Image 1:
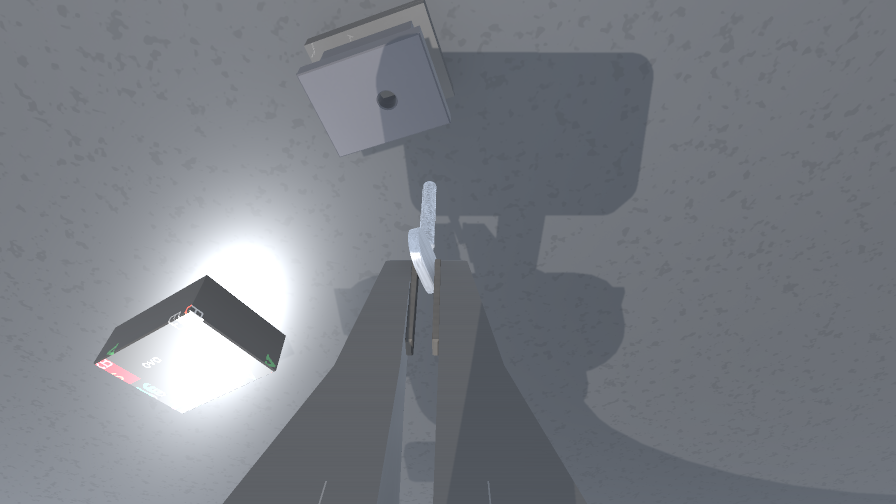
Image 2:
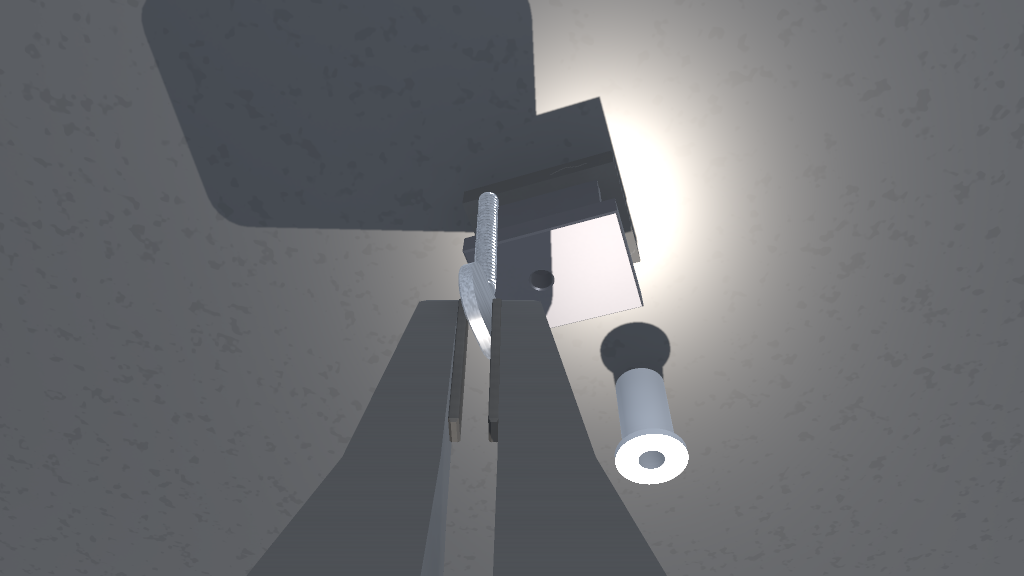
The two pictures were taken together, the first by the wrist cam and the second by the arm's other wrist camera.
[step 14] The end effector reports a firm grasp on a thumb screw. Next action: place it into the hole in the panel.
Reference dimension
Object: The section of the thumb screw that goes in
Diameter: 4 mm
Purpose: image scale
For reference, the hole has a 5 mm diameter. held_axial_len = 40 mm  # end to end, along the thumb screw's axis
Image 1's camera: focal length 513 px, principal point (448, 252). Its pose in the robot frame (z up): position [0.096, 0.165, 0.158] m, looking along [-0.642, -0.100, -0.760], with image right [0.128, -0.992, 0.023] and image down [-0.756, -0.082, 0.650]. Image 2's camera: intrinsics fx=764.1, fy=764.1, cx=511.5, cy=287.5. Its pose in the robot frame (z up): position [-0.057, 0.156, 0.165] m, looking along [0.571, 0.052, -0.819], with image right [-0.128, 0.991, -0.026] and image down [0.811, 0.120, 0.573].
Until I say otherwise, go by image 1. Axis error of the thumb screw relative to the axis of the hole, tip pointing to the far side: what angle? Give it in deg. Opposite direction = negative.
2.6

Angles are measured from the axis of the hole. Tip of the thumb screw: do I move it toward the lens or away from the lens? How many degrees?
Toward the lens, 2.6°

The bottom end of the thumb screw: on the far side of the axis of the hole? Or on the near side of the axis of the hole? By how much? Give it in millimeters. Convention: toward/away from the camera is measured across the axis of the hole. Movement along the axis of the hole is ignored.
far side, 22 mm

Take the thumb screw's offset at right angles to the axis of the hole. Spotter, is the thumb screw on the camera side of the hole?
No

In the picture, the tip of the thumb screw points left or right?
right

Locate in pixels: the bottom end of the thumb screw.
(429, 186)

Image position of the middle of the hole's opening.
(387, 100)

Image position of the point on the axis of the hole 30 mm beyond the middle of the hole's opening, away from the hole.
(378, 157)

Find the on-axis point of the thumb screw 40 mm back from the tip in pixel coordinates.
(424, 276)

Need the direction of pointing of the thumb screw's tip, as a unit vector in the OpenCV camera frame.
[0.00, -0.61, 0.79]

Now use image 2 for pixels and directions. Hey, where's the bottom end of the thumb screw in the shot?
(488, 199)

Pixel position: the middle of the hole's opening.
(541, 280)

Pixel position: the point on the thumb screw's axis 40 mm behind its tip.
(481, 335)

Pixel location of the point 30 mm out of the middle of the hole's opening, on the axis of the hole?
(542, 370)

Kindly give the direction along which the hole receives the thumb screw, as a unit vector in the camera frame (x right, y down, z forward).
[0.03, -0.57, 0.82]

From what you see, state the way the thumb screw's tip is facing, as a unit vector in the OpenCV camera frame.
[0.00, -0.61, 0.79]

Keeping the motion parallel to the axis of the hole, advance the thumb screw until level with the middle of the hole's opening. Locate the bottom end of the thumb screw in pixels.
(490, 184)

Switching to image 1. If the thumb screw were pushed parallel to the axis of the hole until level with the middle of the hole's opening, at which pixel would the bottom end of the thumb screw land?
(429, 174)
